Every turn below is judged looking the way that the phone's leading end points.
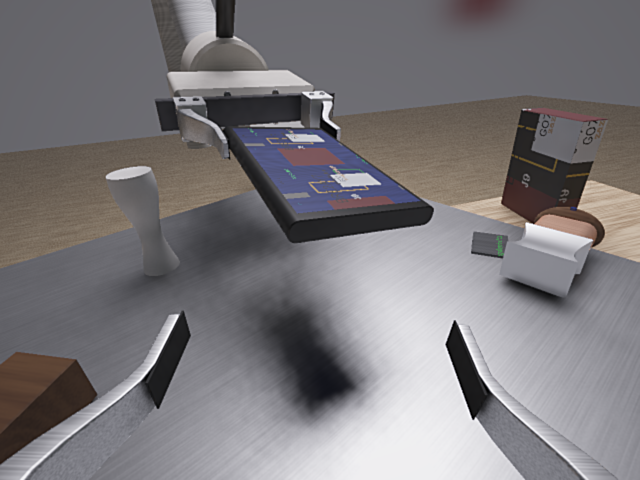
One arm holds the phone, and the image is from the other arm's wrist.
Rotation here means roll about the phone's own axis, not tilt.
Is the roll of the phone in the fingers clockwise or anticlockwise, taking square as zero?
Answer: anticlockwise

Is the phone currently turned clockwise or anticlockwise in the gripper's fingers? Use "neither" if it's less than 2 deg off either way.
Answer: anticlockwise
